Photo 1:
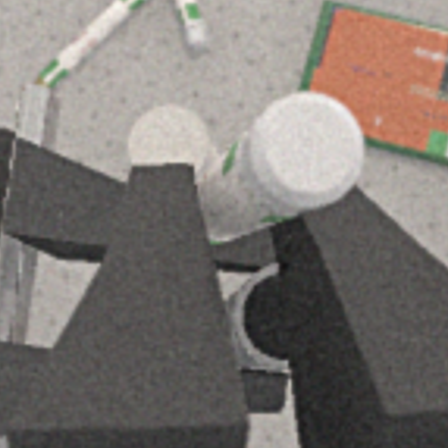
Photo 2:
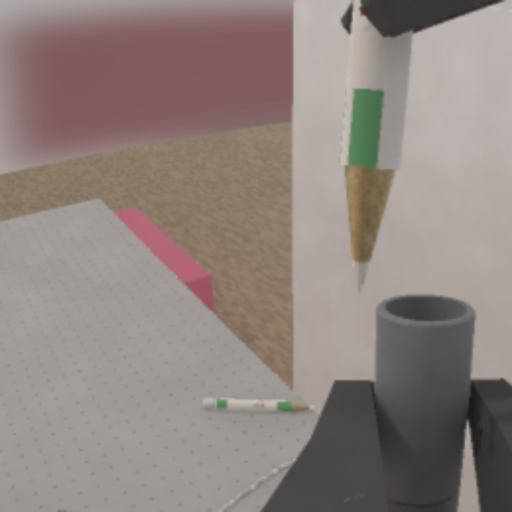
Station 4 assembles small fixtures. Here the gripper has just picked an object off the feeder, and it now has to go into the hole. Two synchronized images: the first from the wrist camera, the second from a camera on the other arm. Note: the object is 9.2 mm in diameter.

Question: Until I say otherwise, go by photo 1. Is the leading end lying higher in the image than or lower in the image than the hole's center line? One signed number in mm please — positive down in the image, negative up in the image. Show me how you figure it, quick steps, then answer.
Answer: Leading end at [198, 221], hole at [286, 316]
Gap along the axis ≈ 8.2 mm
Pushed straight in, it lands at [195, 228]
Its miss has a component of 89.1 px up in the image
Scale that way ≈ 5.8 px/mm
Offset = 89.1 / 5.8 = 15.4 mm
Answer: -15.4
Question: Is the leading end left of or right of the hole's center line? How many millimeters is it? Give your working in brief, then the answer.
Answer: Leading end at [198, 221], hole at [286, 316]
Gap along the axis ≈ 8.2 mm
Pushed straight in, it lands at [195, 228]
Its miss has a component of 88.8 px left
Scale that way ≈ 5.83 px/mm
Offset = 88.8 / 5.83 = 15.2 mm
Answer: left, 15.2 mm
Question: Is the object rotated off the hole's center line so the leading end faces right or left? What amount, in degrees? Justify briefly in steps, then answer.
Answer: Leading end at [198, 221]
50 mm back along its center line: [240, 194]
If it were straight, that would be at [221, 156]
The difference has a component of 17.2 px right
At about 8.52 px/mm, that's 17.2 / 8.52 = 2.0 mm
Its tail end leans asin(2.0 / 50) = 2° that way, so its leading end points left
Answer: left, 2°
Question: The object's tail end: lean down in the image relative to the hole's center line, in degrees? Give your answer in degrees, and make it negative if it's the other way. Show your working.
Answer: Leading end at [198, 221]
50 mm back along its center line: [240, 194]
If it were straight, that would be at [221, 156]
The difference has a component of 38.2 px down in the image
At about 8.39 px/mm, that's 38.2 / 8.39 = 4.6 mm
Its tail end leans asin(4.6 / 50) = 5° that way, so its leading end points up in the image
Answer: 5
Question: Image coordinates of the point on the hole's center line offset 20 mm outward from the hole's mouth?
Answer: [304, 307]
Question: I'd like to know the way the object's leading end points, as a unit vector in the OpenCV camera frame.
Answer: [-0.01, 0.22, 0.97]
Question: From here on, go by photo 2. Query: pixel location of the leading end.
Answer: [358, 291]
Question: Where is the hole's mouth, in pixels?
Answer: [426, 307]
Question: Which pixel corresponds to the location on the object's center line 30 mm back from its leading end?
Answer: [376, 96]
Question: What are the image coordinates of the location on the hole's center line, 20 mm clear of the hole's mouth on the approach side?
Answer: [429, 200]
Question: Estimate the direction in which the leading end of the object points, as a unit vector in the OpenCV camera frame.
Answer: [-0.08, 0.97, 0.24]
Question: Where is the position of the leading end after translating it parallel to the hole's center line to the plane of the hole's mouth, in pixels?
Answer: [357, 341]
